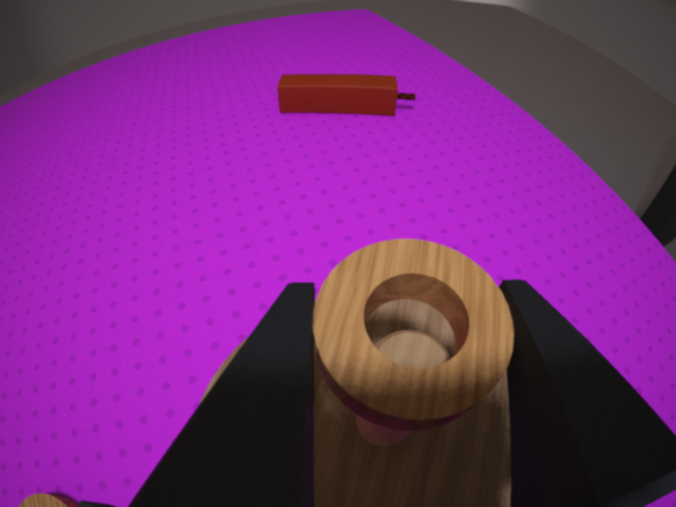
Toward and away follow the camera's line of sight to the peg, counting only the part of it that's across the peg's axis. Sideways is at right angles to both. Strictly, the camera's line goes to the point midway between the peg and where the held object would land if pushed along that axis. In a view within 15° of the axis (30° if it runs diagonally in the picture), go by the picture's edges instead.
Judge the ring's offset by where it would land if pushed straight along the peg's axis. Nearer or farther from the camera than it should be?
farther
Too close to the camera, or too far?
Too far.
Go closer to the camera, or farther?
Closer.
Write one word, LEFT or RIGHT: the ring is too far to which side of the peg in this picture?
LEFT
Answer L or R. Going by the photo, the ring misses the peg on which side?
L
